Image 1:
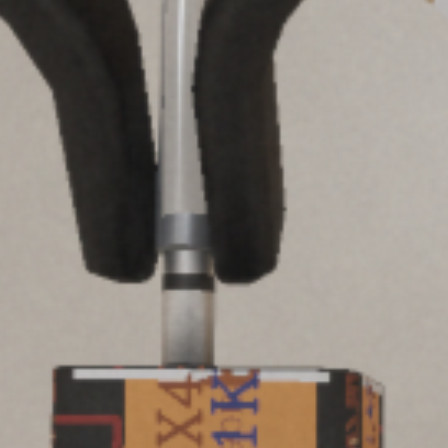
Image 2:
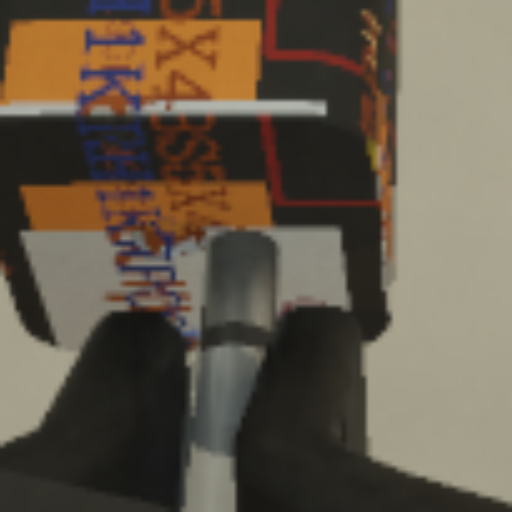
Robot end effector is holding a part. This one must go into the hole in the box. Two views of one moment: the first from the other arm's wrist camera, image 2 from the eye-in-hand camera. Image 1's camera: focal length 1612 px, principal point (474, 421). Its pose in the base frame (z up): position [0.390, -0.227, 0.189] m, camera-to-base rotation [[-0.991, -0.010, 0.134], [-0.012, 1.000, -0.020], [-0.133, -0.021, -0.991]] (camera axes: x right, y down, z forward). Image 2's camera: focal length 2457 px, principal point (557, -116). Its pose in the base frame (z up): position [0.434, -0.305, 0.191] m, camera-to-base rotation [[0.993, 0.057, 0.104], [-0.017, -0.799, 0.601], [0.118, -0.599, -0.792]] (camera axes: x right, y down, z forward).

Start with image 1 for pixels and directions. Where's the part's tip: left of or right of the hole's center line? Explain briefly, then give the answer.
Leading end at (187, 366), hole at (241, 375)
Gap along the axis ≈ 0.7 mm
Pushed straight in, it lands at (187, 375)
Its miss has a component of 54.1 px left
Scale that way ≈ 12.31 px/mm
Offset = 54.1 / 12.31 = 4.4 mm
Final answer: left

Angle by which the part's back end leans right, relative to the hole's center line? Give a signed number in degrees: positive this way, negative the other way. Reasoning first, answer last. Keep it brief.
Leading end at (187, 366)
20 mm back along its center line: (191, 124)
If it were straight, that would be at (191, 124)
The difference has a component of 0.0 px right
At about 12.3 px/mm, that's 0.0 / 12.3 = 0.0 mm
Its back end leans asin(0.0 / 20) = 0° that way
Final answer: 0

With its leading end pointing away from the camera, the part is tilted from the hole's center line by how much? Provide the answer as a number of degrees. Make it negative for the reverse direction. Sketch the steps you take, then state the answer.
Leading end at (187, 366)
20 mm back along its center line: (191, 124)
If it were straight, that would be at (191, 124)
The difference has a component of 0.0 px away from the camera
At about 2.47 px/mm, that's 0.0 / 2.47 = 0.0 mm
Its back end leans asin(0.0 / 20) = 0° that way
Final answer: 0
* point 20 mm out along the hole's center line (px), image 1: (245, 134)
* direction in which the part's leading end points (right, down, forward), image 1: [-0.01, 1.00, -0.02]
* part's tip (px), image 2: (243, 246)
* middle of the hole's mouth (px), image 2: (170, 237)
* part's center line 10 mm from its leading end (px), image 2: (233, 402)
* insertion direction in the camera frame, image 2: [-0.02, -0.80, 0.60]
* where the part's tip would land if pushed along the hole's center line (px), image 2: (244, 235)
